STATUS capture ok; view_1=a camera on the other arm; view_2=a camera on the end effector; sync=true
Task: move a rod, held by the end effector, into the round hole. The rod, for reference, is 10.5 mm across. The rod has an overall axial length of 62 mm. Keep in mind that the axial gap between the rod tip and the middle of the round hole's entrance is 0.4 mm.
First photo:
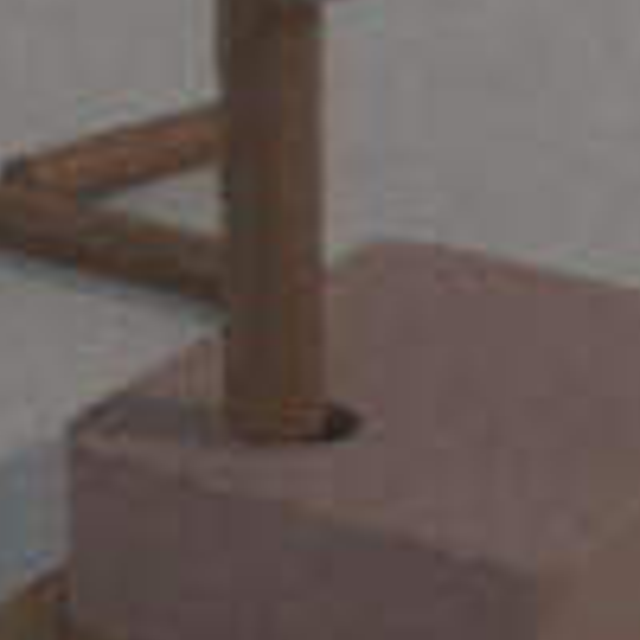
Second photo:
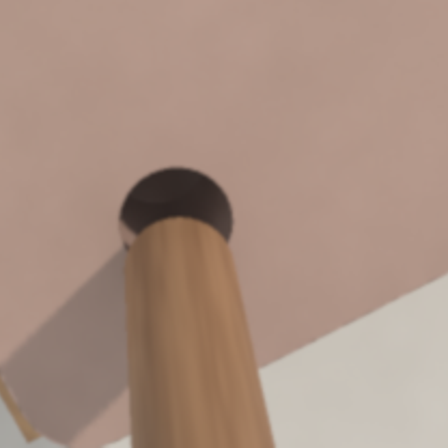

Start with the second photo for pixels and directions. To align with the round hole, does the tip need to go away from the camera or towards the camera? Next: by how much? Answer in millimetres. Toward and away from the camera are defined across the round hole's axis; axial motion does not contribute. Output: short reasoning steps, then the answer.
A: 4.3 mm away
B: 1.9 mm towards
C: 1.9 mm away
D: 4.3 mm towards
The second photo: tip at (179, 267), round hole at (175, 222)
The first photo: tip at (275, 429), round hole at (309, 422)
Let g be the gap along the axis, d the offset away from the second photo's camera, and s the offset to the right in the second photo
s ≈ -0.9 mm
In the second photo it looks 4.1 mm out along the axis: 0.37 g + 0.93 d + 0.01 s = 4.1
In the first photo it looks -0.7 mm out along the axis: 0.91 g - 0.3 d - 0.29 s = -0.7
Solving: g = 0.4 mm, d = 4.3 mm
Answer: D
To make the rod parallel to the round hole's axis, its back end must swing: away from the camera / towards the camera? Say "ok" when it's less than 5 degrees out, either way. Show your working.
If it were straight, the rod would be seen about 23° from end-on
It's seen about 22° from end-on
Its back end leans 23 - 22 = 1° towards the camera, so its tip points away from the camera
Answer: ok
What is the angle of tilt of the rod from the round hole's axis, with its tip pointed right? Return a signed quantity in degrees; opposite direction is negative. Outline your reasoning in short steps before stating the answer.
Tip at (179, 267)
30 mm back along its center line: (198, 419)
If it were straight, that would be at (220, 420)
The difference has a component of 20.4 px left
At about 13.07 px/mm, that's 20.4 / 13.07 = 1.6 mm
Its back end leans asin(1.6 / 30) = 3° that way, so its tip points right
Answer: +3
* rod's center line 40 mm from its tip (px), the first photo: (269, 51)
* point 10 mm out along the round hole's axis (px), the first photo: (311, 335)
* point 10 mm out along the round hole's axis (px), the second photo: (187, 262)
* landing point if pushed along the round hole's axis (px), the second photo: (178, 265)
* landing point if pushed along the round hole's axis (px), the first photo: (275, 432)
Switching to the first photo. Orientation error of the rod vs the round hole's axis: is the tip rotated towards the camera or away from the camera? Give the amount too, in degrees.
towards, 3 degrees
